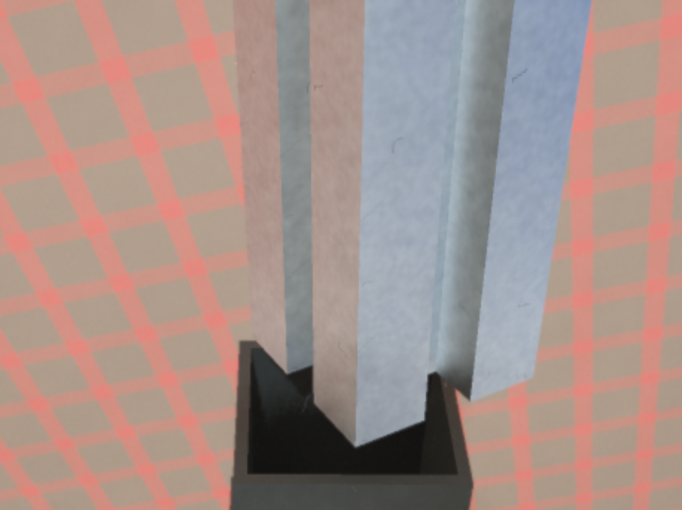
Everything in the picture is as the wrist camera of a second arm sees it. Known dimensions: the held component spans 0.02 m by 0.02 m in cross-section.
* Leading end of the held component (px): (388, 356)
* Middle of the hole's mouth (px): (347, 407)
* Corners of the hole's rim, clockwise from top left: (251, 347), (435, 348), (458, 475), (246, 474)
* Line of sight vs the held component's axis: 54 degrees
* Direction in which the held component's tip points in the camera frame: [0.02, 0.76, 0.65]
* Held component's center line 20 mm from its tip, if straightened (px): (405, 170)
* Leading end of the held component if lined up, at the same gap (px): (350, 355)
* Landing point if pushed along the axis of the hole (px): (383, 408)
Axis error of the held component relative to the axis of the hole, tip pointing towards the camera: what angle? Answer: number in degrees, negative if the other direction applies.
1
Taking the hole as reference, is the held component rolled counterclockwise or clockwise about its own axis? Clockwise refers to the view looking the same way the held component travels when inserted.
Counterclockwise
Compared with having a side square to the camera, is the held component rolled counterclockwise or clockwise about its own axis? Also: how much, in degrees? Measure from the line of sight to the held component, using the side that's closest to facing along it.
35 degrees counterclockwise
